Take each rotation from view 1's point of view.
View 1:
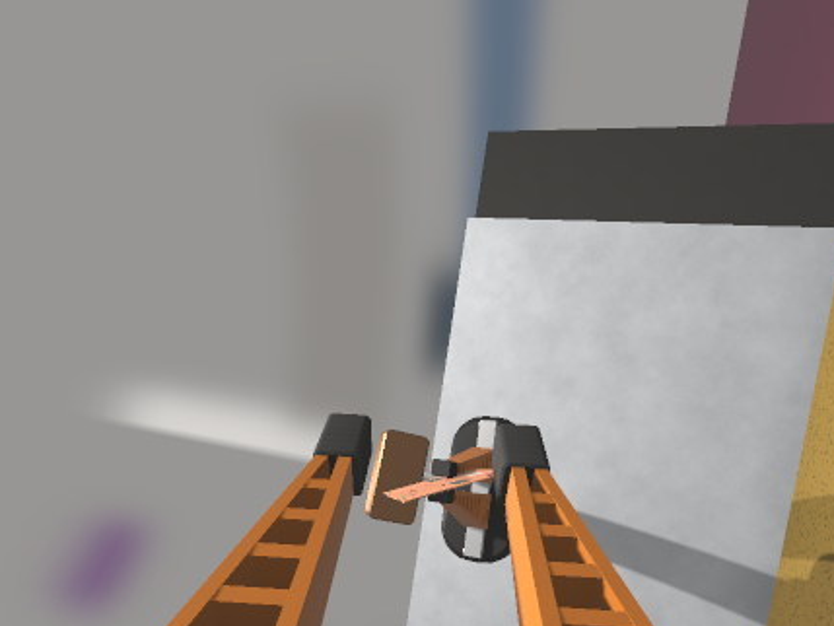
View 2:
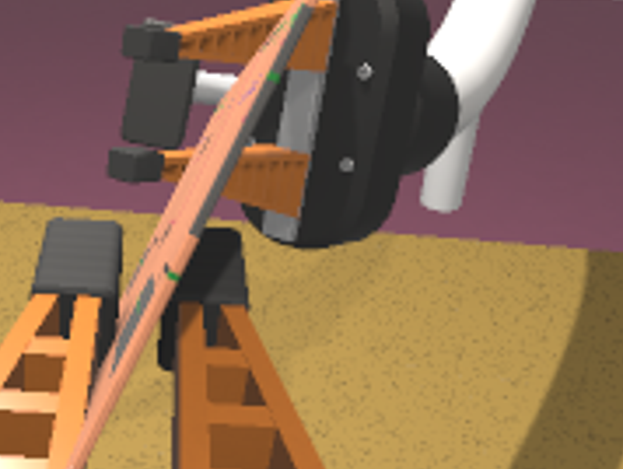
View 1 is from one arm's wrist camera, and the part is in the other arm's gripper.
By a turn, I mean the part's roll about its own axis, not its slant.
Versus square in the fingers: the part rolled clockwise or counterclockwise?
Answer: Counterclockwise

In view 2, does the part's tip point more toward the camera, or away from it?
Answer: Away
